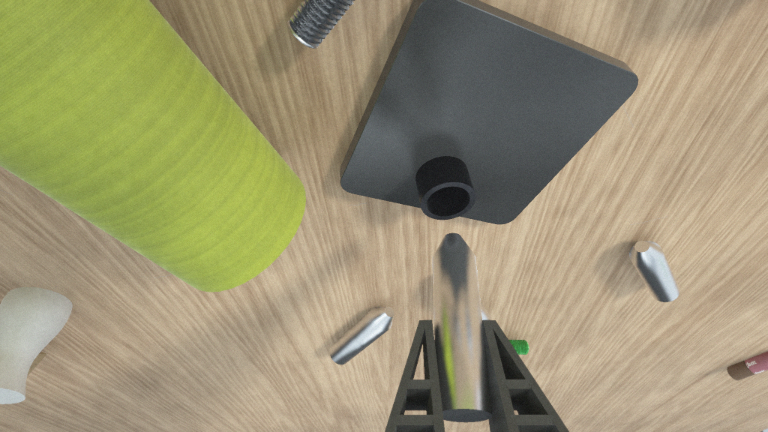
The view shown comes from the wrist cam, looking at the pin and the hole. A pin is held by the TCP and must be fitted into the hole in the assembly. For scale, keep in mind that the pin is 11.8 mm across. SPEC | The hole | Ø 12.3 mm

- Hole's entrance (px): (448, 201)
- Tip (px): (452, 238)
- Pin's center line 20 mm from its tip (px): (456, 302)
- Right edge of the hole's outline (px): (469, 196)
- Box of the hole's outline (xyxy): [426, 186, 469, 216]
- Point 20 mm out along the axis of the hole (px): (463, 260)
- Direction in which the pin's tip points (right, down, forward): [0.05, -0.79, 0.62]
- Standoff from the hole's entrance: 7.4 mm
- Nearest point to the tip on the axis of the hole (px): (453, 222)
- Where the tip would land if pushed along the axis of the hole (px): (447, 218)
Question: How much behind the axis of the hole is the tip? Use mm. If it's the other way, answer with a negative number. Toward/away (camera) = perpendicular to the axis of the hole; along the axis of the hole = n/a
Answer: 7.0
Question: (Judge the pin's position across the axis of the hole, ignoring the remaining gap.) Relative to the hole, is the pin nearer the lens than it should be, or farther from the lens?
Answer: Farther
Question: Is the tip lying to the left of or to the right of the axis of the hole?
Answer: Left
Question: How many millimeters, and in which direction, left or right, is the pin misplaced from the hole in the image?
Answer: 1.3 mm, left
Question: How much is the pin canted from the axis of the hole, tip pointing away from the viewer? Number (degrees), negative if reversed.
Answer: 0
